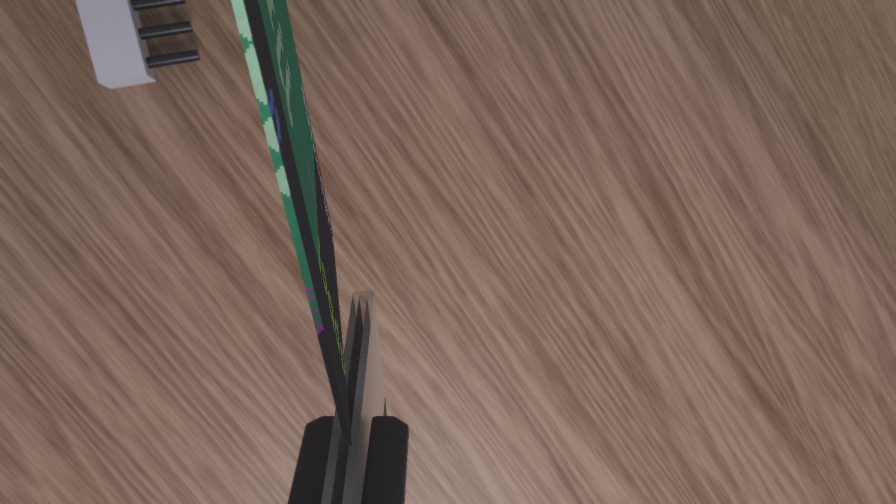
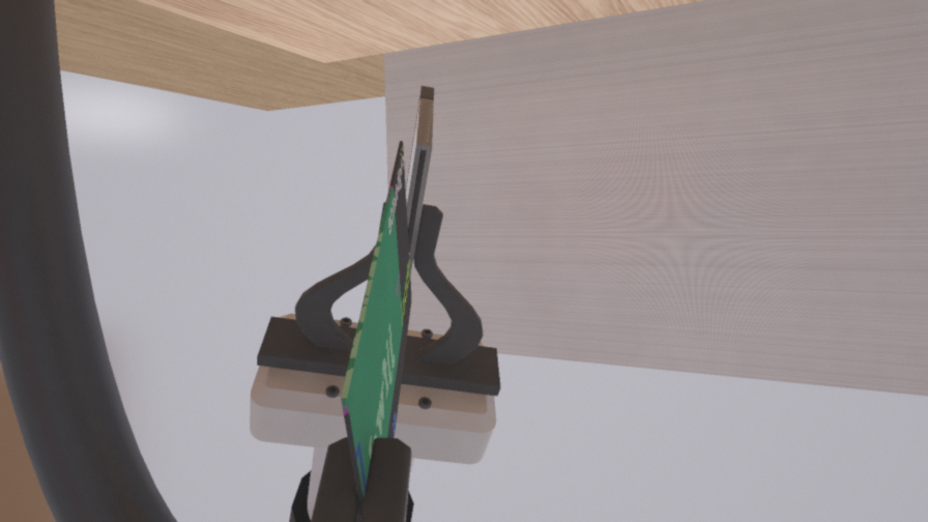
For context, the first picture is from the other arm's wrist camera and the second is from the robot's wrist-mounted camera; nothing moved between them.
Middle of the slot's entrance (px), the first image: (350, 396)
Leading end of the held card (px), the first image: (337, 317)
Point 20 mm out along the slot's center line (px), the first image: (337, 316)
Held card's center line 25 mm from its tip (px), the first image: (312, 201)
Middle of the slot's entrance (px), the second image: (410, 229)
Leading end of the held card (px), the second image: (406, 227)
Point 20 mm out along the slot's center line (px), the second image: (407, 268)
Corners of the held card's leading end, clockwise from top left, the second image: (399, 145), (403, 145), (411, 295), (408, 295)
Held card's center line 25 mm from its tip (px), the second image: (397, 281)
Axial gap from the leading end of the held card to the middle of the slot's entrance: 11.8 mm
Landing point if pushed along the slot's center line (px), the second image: (408, 206)
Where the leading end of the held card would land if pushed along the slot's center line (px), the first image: (345, 362)
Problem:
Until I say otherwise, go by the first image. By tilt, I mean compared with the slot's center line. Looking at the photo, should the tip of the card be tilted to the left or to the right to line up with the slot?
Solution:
To the left.
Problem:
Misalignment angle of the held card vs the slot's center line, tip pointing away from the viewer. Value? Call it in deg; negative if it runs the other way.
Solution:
+0.4
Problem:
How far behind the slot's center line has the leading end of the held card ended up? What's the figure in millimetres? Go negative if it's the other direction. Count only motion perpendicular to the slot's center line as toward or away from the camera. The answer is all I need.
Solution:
+8.5
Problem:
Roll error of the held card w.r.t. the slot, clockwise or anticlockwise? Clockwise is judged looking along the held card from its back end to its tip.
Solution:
Anticlockwise
